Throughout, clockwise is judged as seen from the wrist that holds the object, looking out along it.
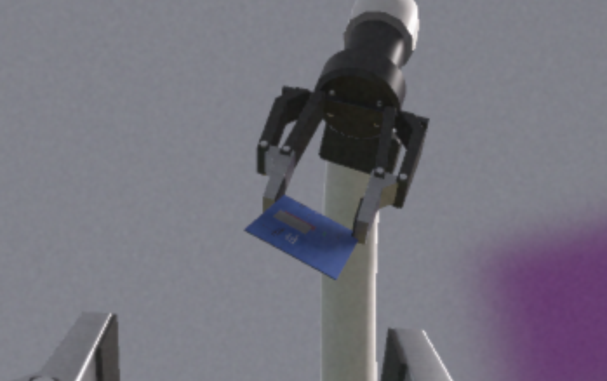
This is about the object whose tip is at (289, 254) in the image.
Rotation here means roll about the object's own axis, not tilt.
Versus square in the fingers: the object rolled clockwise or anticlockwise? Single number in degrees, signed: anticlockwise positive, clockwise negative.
14

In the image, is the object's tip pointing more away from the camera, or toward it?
toward
